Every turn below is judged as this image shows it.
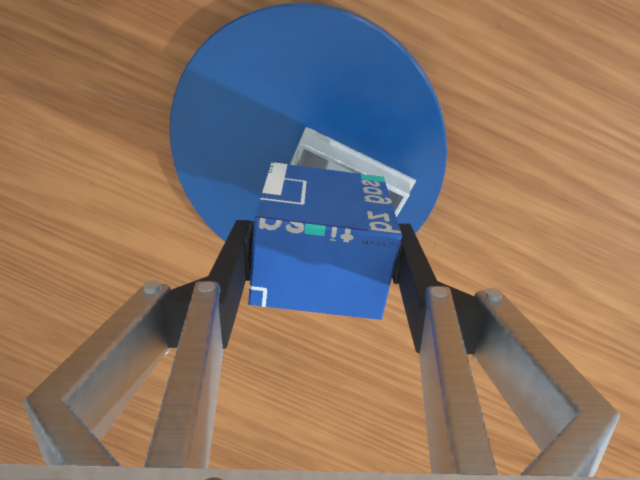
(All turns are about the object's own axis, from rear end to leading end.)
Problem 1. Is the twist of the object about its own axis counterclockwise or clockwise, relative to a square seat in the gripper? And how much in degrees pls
Clockwise, 6°

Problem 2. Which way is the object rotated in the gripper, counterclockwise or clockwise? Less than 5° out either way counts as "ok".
Clockwise
